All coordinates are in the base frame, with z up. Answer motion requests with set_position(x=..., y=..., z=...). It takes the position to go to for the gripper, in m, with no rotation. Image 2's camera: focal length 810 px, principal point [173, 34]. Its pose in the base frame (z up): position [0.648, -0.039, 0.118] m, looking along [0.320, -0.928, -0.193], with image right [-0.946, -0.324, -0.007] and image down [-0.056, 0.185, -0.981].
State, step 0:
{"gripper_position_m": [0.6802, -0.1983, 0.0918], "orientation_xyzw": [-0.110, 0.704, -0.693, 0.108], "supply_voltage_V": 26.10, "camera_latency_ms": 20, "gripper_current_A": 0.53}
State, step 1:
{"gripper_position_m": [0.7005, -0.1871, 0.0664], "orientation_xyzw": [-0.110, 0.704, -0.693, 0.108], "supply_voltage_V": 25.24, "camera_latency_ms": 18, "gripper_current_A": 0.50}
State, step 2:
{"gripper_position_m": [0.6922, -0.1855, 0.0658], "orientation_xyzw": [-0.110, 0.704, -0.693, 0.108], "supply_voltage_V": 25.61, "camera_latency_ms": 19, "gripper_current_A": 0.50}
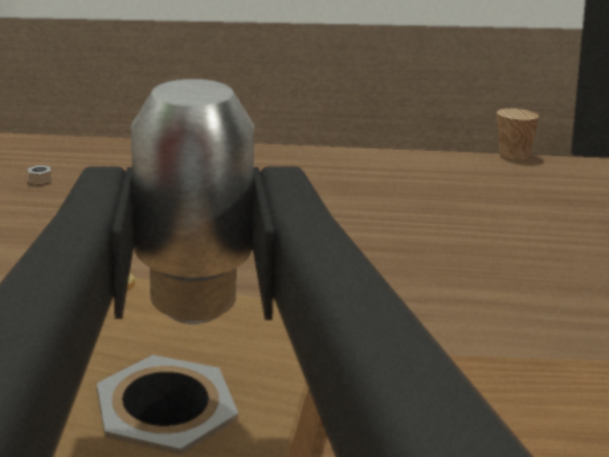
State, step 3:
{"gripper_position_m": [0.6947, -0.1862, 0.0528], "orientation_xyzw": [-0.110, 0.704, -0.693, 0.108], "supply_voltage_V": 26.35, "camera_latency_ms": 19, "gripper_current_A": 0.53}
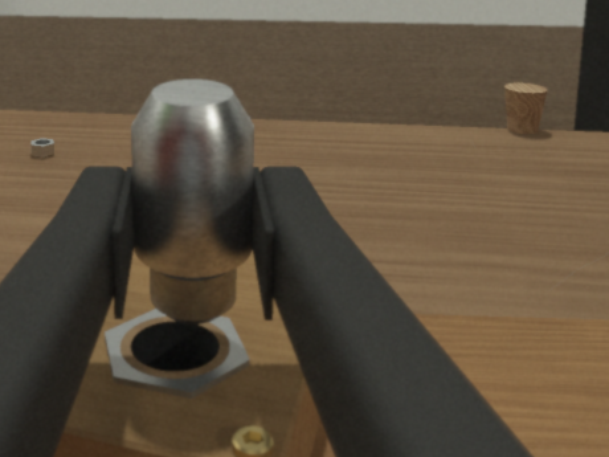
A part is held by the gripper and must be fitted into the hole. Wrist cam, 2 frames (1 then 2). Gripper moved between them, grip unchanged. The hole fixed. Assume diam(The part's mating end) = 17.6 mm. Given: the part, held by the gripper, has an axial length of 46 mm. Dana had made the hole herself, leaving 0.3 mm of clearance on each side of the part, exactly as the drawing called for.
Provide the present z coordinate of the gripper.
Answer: 0.0528

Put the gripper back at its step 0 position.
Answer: set_position(x=0.6802, y=-0.1983, z=0.0918)
